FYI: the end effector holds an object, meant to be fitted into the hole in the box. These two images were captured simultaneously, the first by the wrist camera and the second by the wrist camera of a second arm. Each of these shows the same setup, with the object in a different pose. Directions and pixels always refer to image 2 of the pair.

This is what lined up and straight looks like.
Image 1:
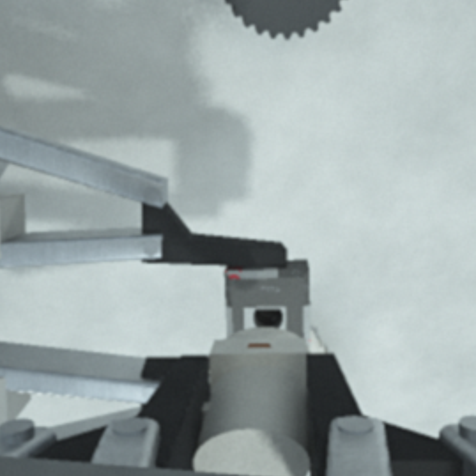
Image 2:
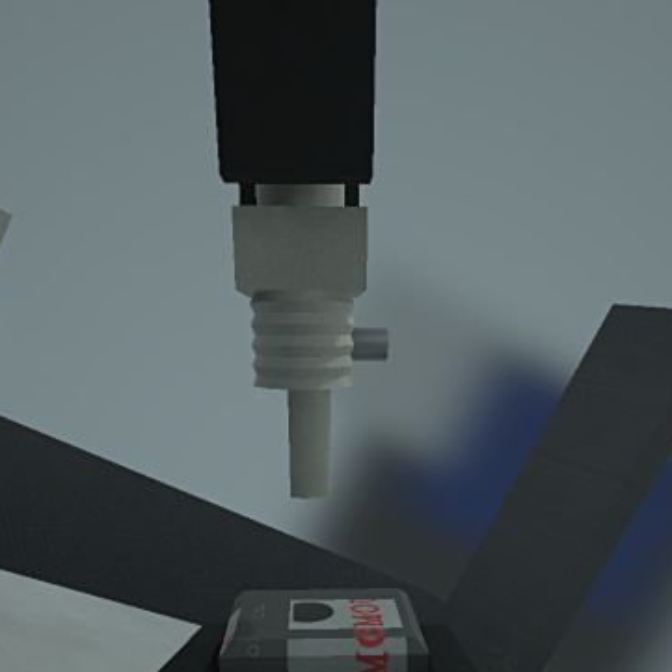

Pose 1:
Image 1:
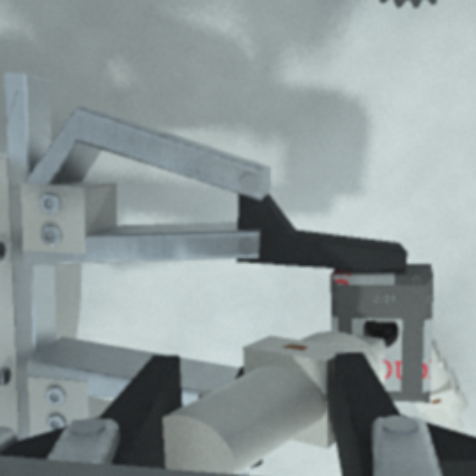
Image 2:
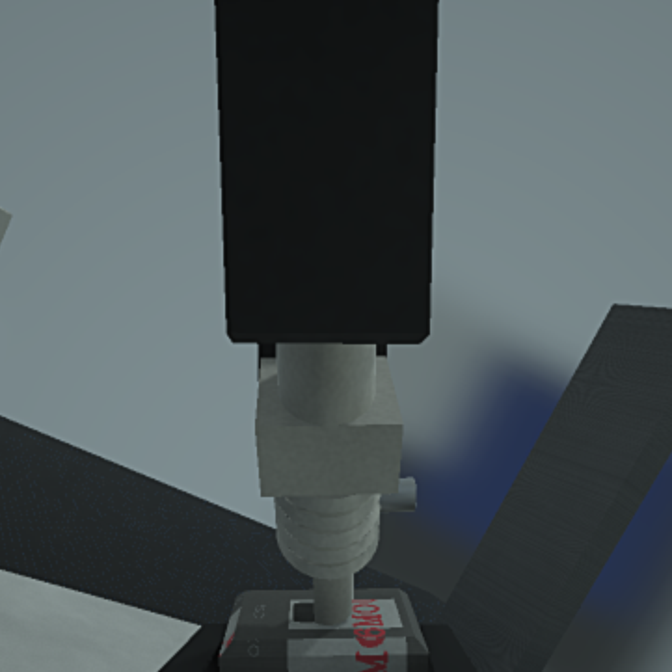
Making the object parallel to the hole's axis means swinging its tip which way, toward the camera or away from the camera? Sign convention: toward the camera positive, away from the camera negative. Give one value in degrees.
22
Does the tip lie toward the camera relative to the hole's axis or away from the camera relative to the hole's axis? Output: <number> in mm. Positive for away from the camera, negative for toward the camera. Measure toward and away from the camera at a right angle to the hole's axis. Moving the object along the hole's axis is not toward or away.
-2.4
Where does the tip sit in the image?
(328, 608)
